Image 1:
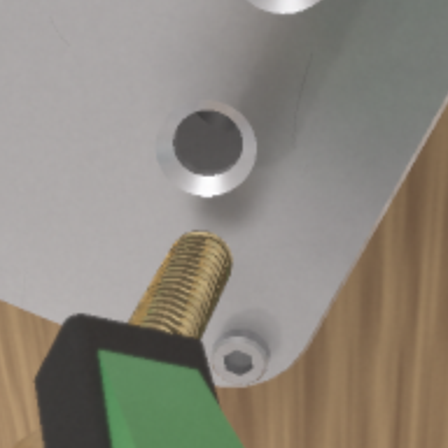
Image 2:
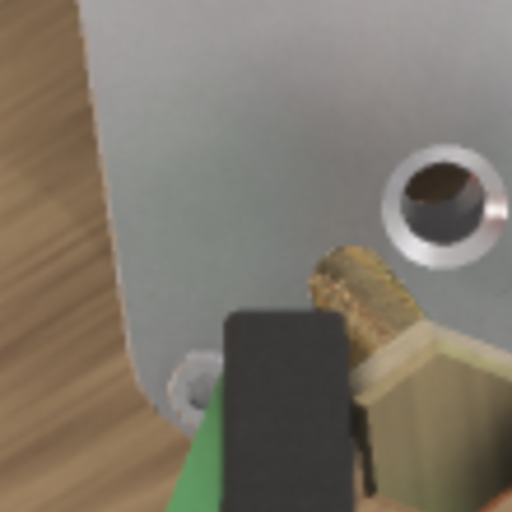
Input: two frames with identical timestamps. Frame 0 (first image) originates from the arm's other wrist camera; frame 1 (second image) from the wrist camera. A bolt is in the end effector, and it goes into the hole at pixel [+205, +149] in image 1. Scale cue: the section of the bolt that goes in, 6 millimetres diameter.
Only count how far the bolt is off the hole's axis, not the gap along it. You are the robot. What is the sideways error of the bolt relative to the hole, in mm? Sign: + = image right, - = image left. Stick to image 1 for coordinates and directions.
+4 mm
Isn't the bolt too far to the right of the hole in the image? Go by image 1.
Yes
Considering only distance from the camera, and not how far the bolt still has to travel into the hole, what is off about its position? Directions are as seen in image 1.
It is too far from the camera
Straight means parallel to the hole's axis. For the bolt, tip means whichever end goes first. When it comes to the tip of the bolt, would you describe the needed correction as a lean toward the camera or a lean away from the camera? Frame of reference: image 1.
Toward
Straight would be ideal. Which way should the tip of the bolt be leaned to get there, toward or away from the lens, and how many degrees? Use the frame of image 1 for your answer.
Toward the lens, 5.8°
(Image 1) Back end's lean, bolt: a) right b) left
b
